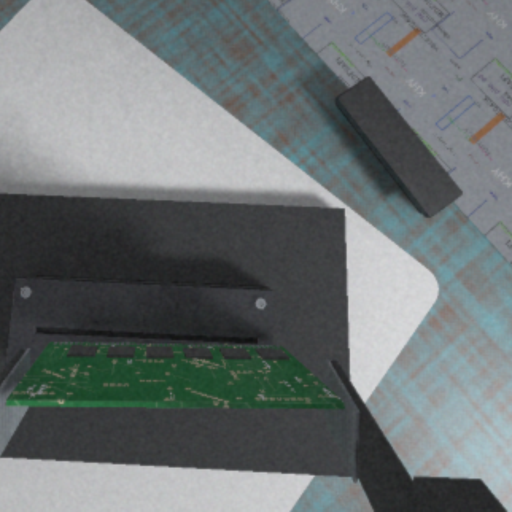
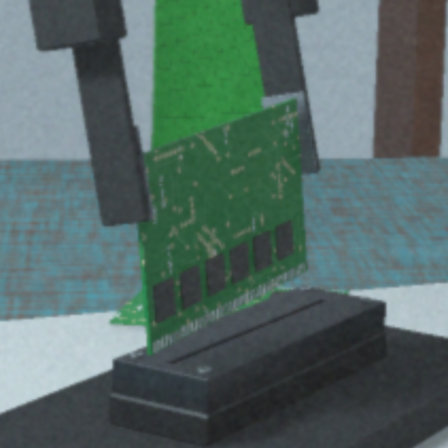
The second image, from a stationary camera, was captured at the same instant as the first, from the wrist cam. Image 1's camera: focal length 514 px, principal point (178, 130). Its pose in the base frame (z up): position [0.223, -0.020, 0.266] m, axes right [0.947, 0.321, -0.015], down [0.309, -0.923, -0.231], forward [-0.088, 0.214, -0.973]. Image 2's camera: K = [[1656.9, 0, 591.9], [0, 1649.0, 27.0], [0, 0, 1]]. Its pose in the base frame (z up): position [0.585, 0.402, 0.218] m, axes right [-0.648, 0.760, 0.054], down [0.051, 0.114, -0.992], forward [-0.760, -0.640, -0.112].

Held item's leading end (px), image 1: (167, 345)
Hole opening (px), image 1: (145, 335)
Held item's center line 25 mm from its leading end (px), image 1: (170, 362)
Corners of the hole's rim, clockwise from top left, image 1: (39, 327), (253, 338), (253, 344), (38, 333)
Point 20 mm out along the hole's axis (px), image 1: (141, 344)
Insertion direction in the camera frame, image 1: [0.02, 0.23, 0.97]
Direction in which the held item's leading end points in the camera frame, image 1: [-0.07, 0.17, 0.98]
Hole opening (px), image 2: (253, 328)
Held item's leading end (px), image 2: (233, 310)
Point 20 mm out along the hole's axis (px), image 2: (254, 274)
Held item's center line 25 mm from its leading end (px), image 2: (228, 242)
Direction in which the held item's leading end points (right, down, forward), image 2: [0.03, 0.99, 0.17]
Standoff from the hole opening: 8.9 mm
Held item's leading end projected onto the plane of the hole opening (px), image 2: (232, 334)
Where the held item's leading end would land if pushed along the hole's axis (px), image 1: (168, 341)
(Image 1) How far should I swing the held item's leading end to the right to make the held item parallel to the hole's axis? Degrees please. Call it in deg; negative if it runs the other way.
+5
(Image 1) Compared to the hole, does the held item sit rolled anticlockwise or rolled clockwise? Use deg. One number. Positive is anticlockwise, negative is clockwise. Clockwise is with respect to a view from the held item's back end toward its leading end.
+1
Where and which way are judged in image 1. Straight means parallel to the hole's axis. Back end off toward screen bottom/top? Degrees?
Toward screen bottom, 3°
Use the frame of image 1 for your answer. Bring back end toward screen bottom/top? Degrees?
Toward screen top, 3°
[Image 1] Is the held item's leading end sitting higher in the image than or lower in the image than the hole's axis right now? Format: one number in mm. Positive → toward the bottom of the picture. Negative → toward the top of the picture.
+2.3
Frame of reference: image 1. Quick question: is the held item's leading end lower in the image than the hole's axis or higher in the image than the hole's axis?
Lower
